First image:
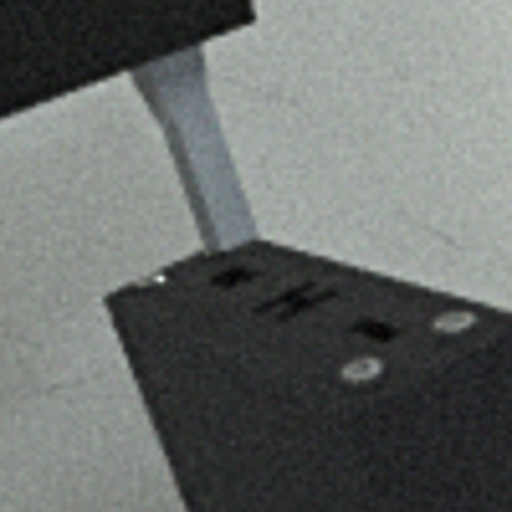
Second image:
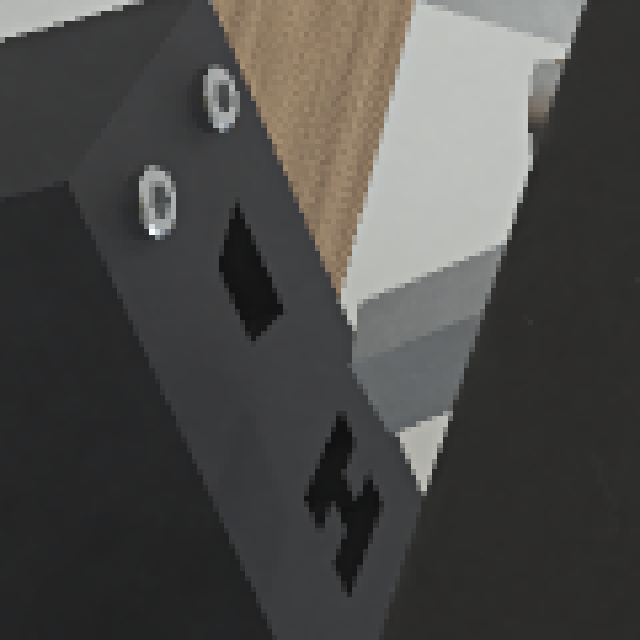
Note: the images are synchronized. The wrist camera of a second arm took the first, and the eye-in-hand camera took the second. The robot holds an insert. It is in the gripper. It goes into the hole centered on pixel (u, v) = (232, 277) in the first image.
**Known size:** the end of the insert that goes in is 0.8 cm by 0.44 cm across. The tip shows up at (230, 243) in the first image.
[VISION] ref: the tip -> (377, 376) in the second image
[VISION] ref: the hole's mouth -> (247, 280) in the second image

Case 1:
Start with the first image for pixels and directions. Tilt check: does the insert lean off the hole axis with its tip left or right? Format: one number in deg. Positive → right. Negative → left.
0.7
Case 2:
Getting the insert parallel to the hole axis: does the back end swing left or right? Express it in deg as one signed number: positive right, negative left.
0.7
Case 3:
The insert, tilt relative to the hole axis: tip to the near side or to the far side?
near side
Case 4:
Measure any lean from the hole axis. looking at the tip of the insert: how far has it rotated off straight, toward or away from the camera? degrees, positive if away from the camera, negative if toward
-7.4°
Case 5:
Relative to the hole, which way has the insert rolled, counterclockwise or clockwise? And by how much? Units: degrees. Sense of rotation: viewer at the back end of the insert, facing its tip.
clockwise, 0.3 degrees
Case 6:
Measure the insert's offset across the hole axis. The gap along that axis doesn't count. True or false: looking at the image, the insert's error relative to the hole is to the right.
True
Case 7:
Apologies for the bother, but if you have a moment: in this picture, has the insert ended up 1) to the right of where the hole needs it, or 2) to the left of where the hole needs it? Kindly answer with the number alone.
1
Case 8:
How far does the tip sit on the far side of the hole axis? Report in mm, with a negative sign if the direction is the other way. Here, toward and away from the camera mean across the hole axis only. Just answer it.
-7.8
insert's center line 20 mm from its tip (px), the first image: (170, 76)
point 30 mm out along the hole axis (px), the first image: (150, 41)
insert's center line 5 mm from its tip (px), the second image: (448, 348)
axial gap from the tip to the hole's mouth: 6.4 mm
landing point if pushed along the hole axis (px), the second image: (283, 400)
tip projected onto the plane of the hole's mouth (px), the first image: (247, 293)
